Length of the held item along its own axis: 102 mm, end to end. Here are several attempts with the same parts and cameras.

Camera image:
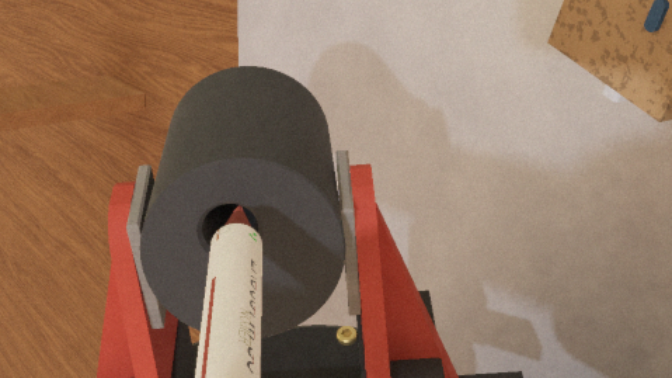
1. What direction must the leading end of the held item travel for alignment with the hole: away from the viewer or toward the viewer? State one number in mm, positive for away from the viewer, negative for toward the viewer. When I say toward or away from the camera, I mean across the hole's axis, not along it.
5
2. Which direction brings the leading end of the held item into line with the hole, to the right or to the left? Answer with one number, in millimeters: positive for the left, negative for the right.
1
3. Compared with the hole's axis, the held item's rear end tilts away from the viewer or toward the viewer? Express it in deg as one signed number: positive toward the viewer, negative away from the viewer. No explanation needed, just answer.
0
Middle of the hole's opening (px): (230, 231)
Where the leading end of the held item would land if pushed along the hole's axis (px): (239, 207)

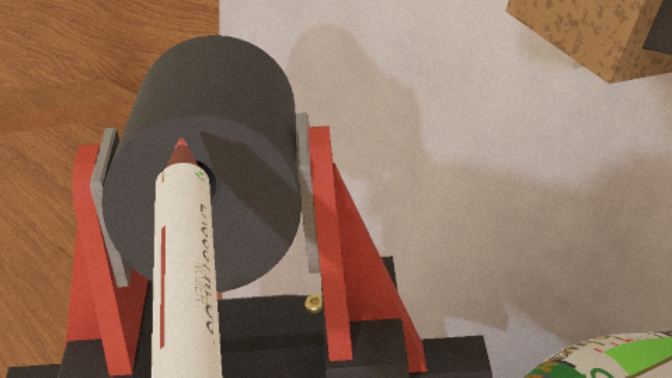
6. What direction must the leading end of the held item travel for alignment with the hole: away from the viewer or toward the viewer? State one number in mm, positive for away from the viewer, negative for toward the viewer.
13
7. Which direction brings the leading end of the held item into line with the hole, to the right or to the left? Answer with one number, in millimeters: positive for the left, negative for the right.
-3
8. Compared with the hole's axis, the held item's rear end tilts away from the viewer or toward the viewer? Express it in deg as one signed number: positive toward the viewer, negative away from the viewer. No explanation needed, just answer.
-8
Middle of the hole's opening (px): (189, 186)
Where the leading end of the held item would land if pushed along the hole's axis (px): (186, 120)

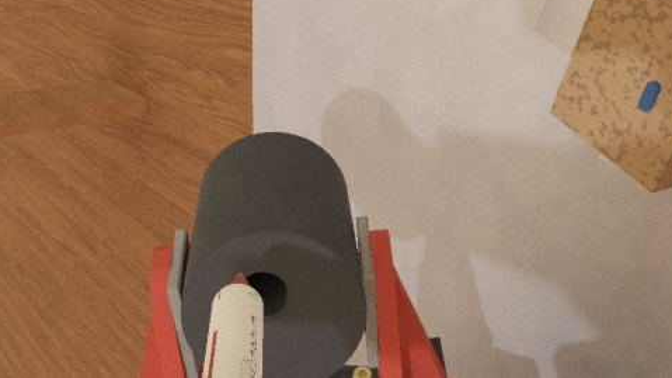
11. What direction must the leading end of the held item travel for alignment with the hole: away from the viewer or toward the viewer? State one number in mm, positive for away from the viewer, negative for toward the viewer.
13
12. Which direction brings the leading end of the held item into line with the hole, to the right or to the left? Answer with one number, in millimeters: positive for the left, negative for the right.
-4
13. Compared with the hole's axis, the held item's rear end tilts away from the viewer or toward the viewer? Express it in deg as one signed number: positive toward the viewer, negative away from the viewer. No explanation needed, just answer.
9
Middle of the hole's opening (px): (262, 297)
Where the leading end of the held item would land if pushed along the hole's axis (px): (242, 238)

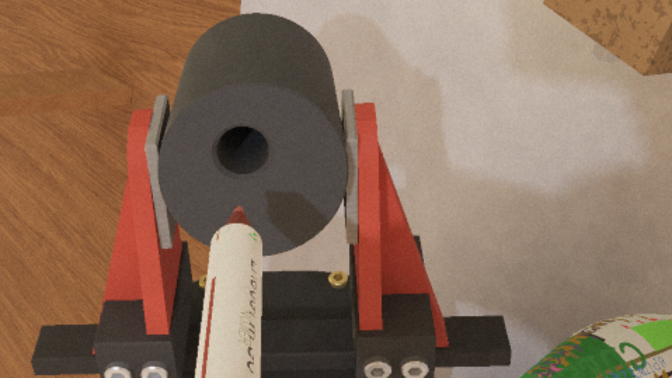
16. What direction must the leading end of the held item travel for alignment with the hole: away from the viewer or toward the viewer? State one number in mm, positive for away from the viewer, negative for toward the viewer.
-3
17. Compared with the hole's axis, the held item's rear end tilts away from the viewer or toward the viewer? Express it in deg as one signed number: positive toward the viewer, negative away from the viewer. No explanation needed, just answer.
0
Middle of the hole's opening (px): (242, 152)
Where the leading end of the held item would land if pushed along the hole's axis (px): (242, 169)

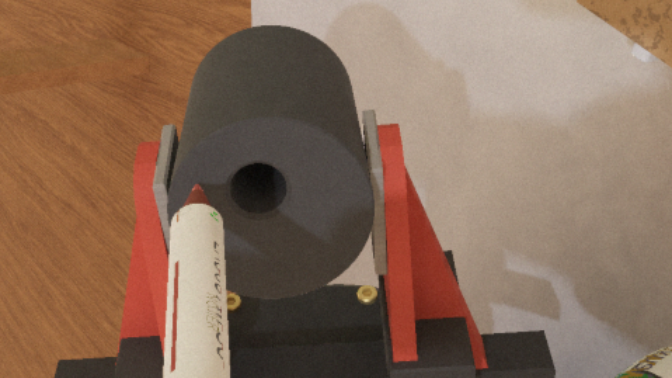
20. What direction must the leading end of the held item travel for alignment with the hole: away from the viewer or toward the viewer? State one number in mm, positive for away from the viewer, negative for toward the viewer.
0
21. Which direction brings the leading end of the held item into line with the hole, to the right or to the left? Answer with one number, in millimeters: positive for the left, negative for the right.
-11
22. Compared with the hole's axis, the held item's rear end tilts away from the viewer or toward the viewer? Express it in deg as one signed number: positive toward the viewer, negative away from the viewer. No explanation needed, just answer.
0
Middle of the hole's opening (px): (258, 191)
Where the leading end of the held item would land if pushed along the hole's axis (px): (197, 183)

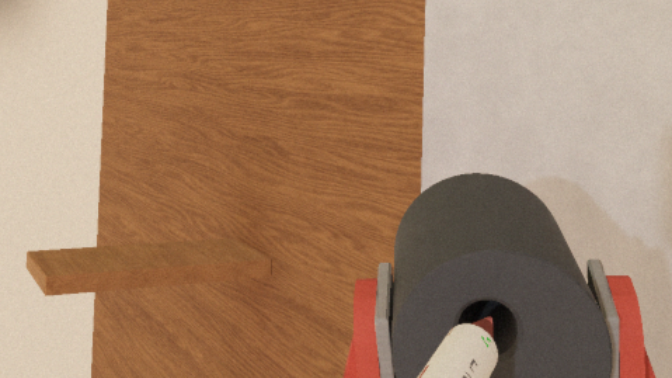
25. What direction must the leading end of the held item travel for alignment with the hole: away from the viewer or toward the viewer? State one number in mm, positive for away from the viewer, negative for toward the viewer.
2
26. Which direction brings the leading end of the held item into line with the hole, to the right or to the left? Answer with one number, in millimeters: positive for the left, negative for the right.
1
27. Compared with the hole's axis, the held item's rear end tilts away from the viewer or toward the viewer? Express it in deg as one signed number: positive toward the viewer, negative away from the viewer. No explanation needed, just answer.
5
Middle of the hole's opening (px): (488, 330)
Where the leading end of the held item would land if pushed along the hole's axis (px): (489, 318)

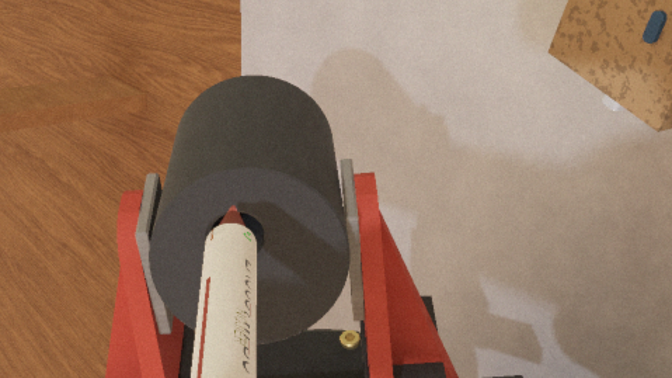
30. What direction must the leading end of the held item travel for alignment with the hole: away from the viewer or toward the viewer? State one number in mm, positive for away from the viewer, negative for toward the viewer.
8
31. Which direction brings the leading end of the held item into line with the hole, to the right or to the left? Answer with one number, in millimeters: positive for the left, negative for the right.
-1
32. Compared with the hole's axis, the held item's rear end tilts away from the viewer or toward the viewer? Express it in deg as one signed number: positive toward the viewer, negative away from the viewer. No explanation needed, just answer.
0
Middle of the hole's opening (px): (237, 239)
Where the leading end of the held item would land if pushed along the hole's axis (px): (233, 200)
